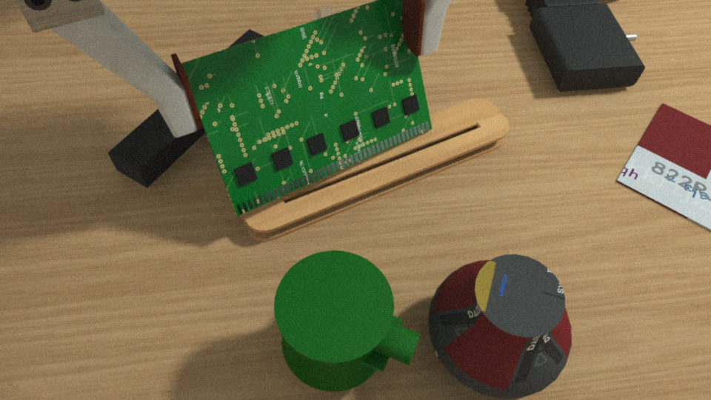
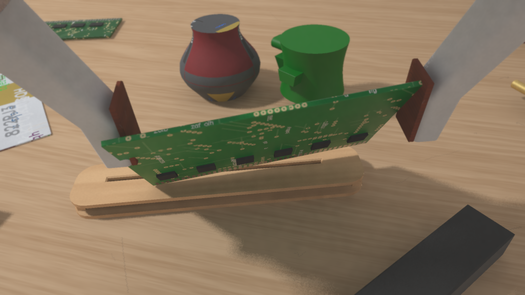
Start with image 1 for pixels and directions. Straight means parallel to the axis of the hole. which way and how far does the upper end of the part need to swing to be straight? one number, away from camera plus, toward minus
-30°

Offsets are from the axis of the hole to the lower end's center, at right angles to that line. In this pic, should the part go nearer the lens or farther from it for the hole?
Farther

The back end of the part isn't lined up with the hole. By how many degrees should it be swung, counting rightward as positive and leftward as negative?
+17°

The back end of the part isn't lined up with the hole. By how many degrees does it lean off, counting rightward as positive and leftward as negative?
-17°

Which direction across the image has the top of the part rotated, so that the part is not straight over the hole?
Left

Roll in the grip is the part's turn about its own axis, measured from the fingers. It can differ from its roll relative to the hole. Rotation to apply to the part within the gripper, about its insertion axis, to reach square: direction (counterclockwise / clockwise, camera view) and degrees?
clockwise, 7°

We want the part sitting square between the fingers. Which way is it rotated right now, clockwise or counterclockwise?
Right now it's rotated counterclockwise, by 7°.

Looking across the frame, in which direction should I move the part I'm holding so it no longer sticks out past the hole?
To the right.

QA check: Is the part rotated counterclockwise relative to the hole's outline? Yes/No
Yes

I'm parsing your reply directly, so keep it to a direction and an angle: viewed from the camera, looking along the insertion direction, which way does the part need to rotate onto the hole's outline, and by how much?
clockwise 7°
